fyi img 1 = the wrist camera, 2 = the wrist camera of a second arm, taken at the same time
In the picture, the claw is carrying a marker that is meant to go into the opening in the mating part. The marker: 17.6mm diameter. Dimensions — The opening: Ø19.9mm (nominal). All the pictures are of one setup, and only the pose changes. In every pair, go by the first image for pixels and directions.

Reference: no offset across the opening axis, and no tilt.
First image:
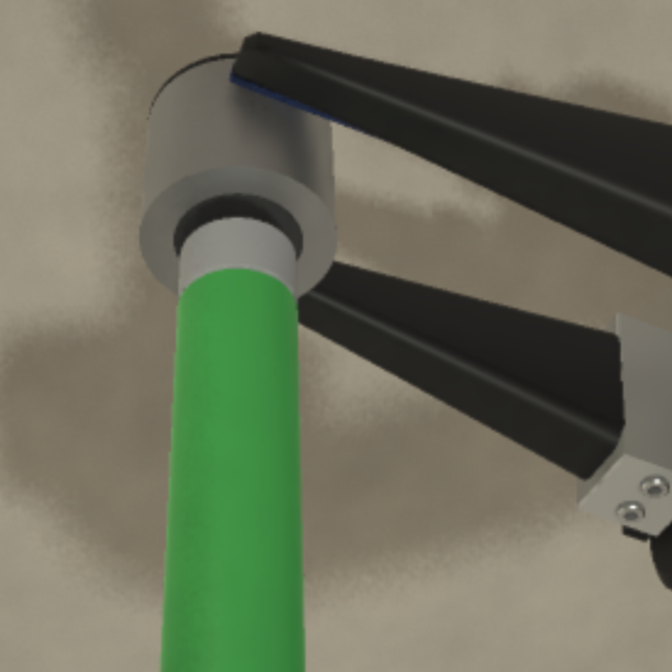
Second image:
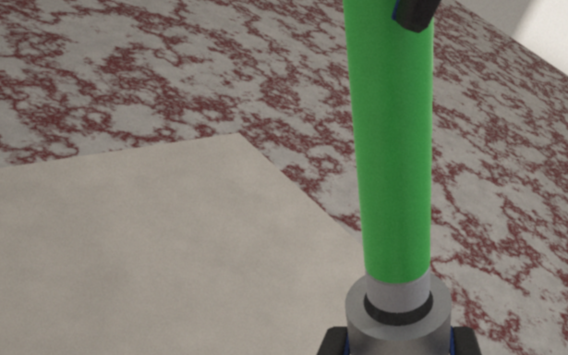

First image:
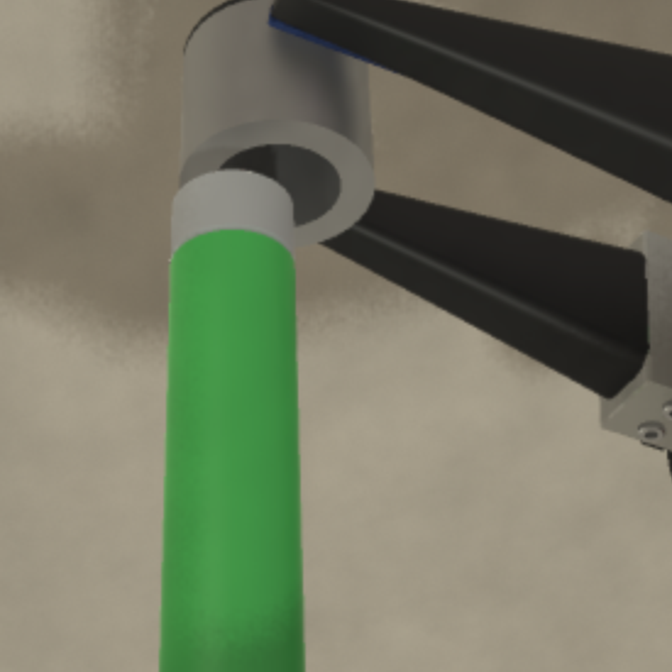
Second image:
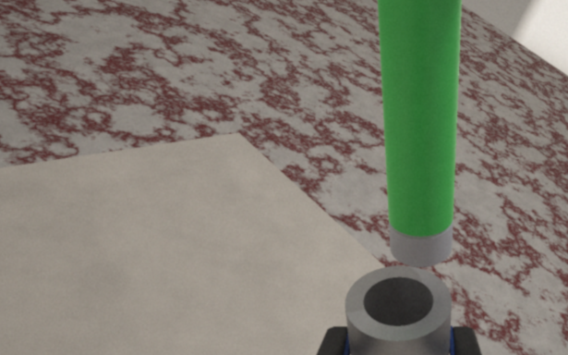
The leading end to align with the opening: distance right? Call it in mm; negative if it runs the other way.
+6.6
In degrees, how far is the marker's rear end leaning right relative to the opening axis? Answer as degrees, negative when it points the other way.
0
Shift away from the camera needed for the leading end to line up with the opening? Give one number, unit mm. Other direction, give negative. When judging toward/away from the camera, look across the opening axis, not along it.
+9.2
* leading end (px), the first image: (232, 205)
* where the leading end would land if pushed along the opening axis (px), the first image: (233, 147)

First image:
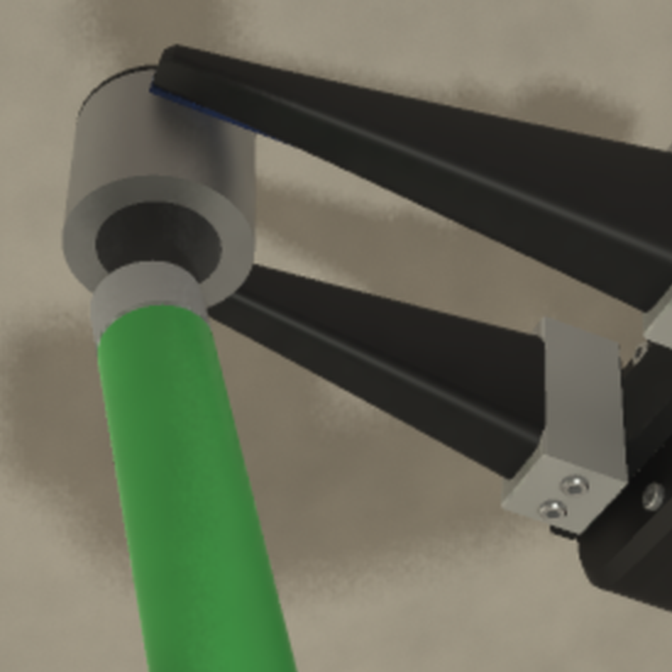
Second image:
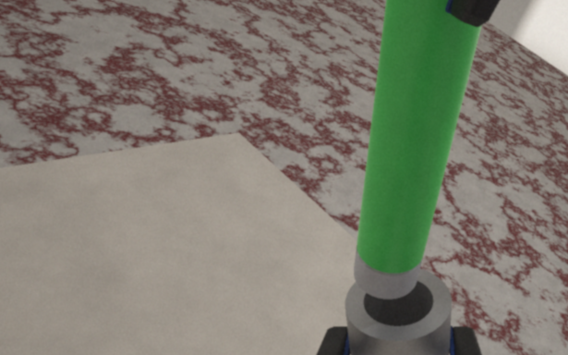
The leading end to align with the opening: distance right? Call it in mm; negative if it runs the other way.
+1.4
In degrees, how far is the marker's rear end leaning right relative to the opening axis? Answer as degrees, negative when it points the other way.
+10
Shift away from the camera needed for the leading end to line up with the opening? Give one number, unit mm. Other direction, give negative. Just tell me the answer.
-3.2
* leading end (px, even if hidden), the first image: (146, 302)
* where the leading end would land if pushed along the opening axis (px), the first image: (148, 262)

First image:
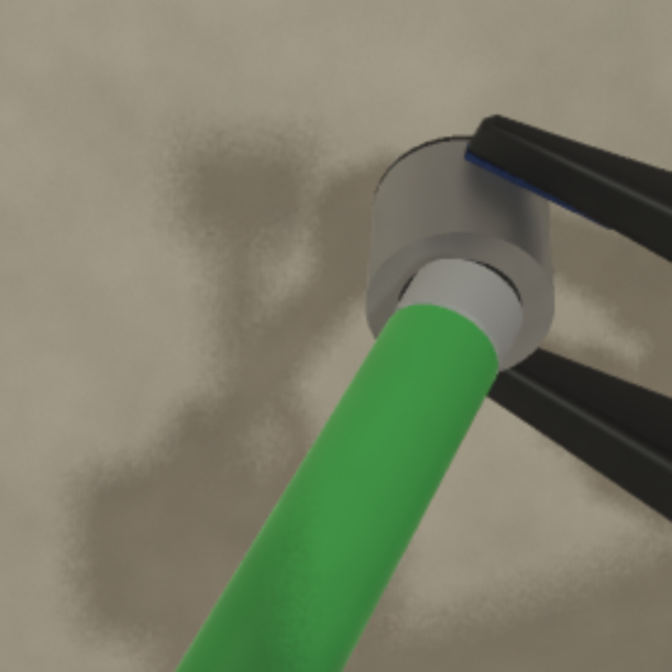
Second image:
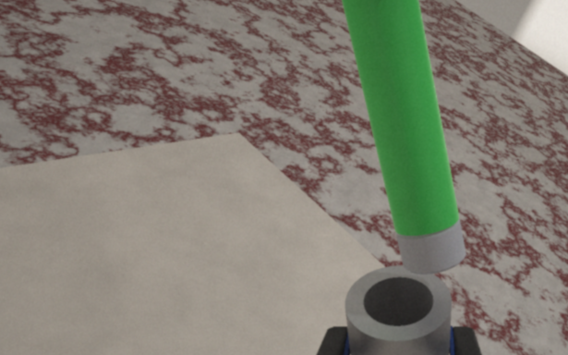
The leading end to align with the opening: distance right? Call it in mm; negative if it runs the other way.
-1.4
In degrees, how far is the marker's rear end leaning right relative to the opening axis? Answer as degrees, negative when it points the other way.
-20
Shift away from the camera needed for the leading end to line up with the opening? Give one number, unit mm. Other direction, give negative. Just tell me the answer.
+10.7
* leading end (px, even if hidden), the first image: (468, 301)
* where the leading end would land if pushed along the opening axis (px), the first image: (468, 255)

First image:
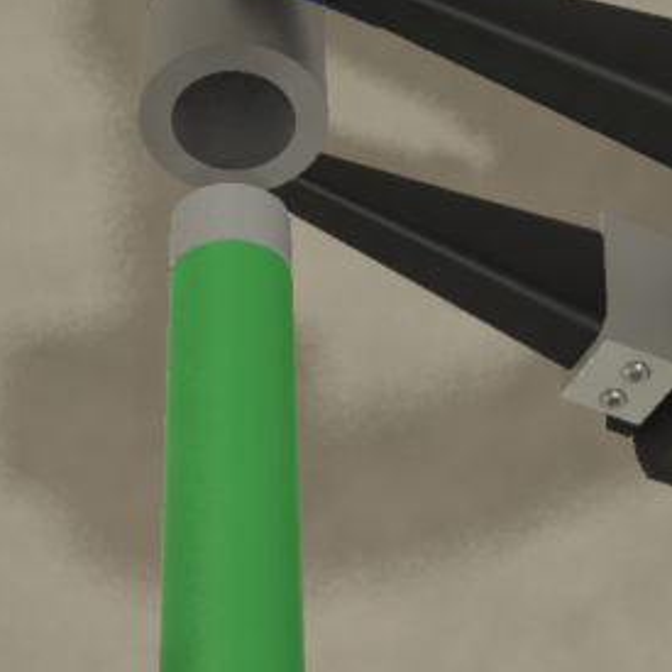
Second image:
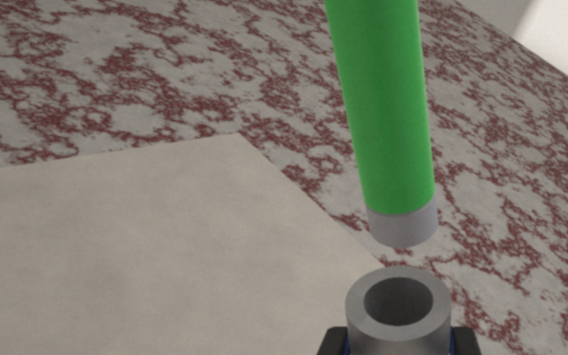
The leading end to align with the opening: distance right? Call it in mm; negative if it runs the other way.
+0.2
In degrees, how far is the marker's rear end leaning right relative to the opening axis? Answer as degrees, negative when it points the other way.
+1
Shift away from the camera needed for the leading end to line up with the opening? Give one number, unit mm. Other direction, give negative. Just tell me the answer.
+2.3
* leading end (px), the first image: (230, 219)
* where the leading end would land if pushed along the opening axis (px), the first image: (232, 110)

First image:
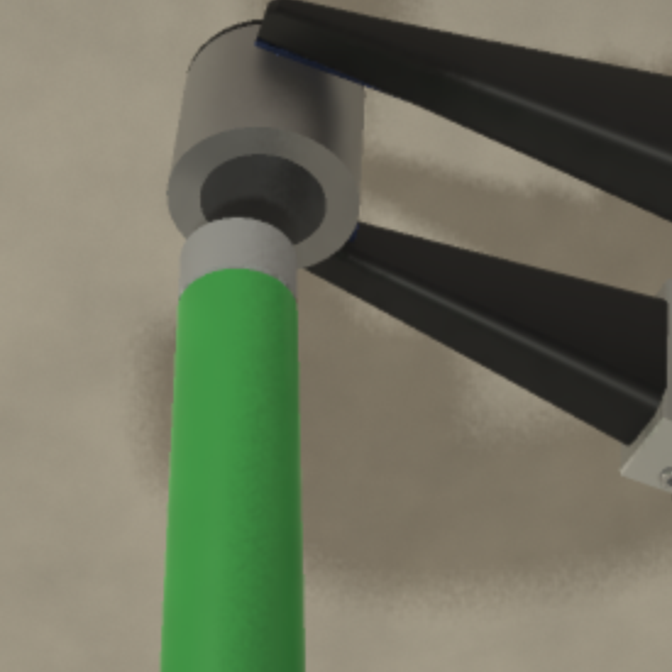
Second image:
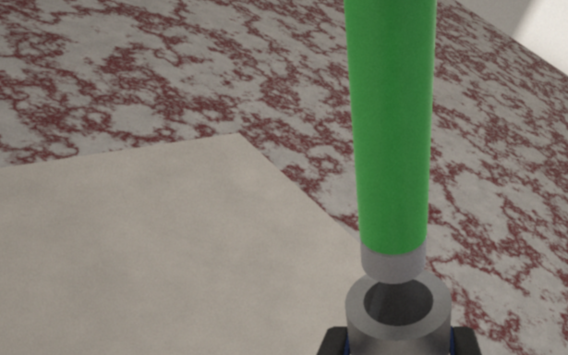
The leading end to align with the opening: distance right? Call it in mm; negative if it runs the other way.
+2.9
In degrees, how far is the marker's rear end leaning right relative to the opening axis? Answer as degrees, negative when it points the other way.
+4
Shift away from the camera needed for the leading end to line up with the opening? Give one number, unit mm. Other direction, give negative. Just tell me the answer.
-0.7
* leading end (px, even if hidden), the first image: (238, 256)
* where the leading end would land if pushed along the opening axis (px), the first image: (244, 204)
